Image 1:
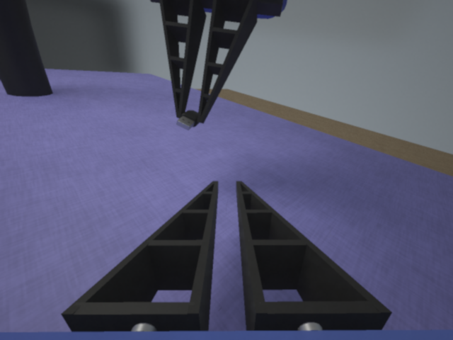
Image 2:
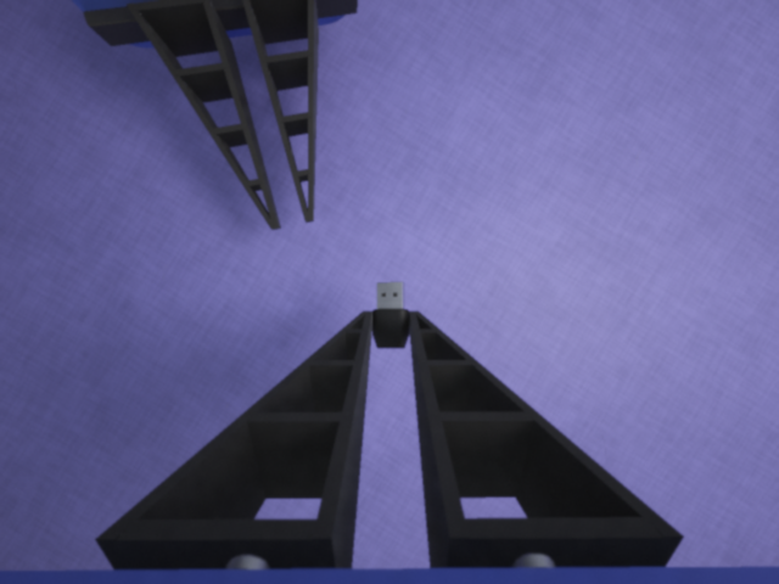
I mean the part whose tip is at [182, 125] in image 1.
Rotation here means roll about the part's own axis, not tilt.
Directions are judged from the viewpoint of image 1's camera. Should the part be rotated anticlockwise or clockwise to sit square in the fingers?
Anticlockwise
